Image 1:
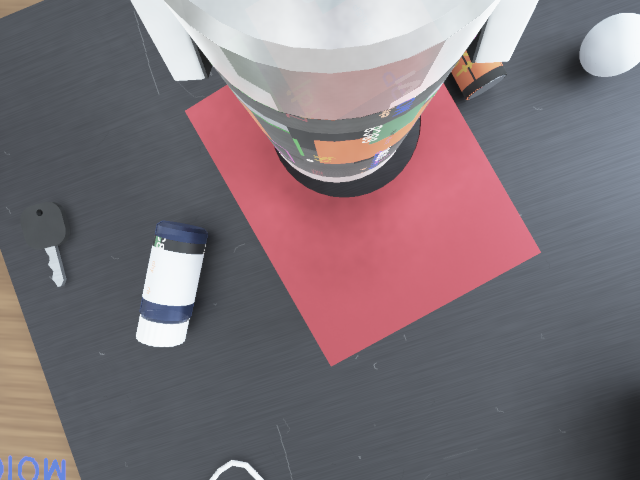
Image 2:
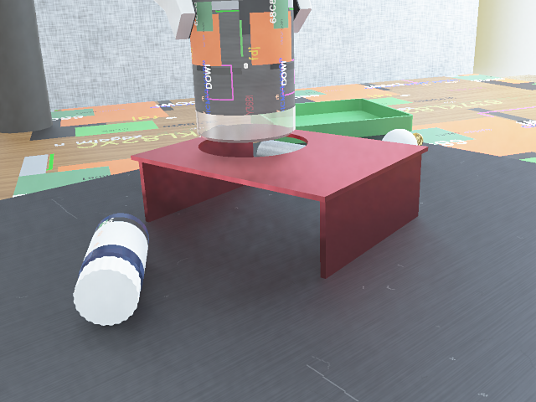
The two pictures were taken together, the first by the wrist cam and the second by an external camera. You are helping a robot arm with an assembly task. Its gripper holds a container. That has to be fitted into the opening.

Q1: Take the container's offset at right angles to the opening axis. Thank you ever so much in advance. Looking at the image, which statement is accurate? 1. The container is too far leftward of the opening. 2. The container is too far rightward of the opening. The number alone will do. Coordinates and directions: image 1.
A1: 1
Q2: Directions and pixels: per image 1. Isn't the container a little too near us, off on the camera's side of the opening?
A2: No
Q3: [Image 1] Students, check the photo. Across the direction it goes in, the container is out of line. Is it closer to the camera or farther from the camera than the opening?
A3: Farther
